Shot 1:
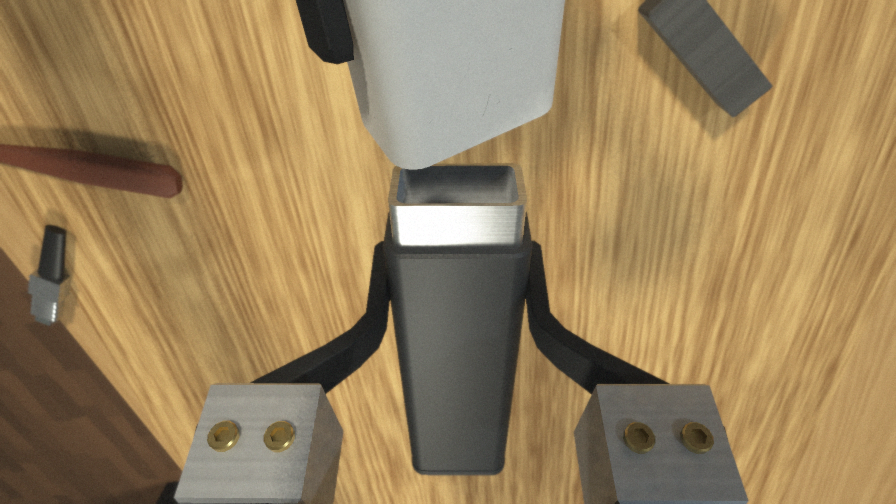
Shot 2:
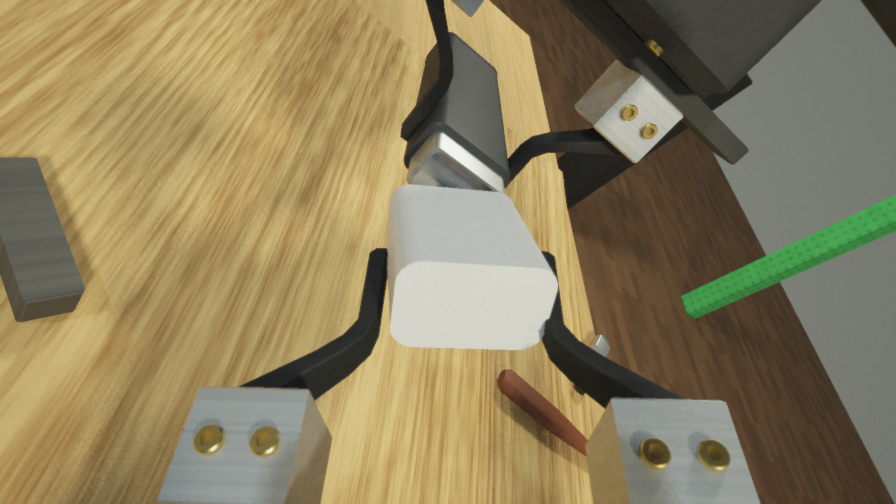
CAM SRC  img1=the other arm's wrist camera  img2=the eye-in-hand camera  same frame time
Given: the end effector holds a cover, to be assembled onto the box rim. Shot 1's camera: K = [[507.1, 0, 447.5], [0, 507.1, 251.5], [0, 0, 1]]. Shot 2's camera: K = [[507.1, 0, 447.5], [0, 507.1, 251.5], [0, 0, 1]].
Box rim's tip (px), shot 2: [456, 189]

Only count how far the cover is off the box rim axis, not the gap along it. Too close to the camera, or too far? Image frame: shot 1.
Too far.

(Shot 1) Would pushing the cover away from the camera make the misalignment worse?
Yes
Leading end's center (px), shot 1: [457, 110]
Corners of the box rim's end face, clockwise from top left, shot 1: [393, 163], [521, 162], [528, 205], [386, 206]

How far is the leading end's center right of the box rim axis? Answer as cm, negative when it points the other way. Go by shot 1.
0.0
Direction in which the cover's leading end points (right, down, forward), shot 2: [-0.13, -0.50, 0.86]
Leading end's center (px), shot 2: [449, 223]

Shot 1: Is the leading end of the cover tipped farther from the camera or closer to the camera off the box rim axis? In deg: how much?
Farther, 11°
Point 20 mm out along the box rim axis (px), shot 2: [454, 235]
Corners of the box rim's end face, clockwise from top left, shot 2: [435, 143], [508, 198], [475, 230], [403, 180]
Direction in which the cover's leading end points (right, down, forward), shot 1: [0.07, 0.59, 0.81]
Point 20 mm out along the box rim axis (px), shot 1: [456, 72]
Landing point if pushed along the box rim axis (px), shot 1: [457, 176]
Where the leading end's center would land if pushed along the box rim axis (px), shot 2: [451, 195]
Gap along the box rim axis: 1.3 cm

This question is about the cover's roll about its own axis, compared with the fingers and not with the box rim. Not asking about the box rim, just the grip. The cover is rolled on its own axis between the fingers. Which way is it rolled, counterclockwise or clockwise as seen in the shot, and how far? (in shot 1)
Clockwise, 8°

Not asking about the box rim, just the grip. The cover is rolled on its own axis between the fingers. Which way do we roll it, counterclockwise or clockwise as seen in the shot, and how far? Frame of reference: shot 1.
Counterclockwise, 8°

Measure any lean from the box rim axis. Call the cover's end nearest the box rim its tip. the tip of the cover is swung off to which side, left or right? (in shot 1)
right

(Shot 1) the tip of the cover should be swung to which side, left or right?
left
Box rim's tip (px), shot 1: [457, 183]

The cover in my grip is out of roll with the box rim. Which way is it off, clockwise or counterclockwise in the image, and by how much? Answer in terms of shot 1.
Counterclockwise, by 30°.

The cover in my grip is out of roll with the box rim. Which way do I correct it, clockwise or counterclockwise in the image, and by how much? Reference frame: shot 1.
Clockwise, by 30°.
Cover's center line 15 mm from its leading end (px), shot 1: [451, 21]
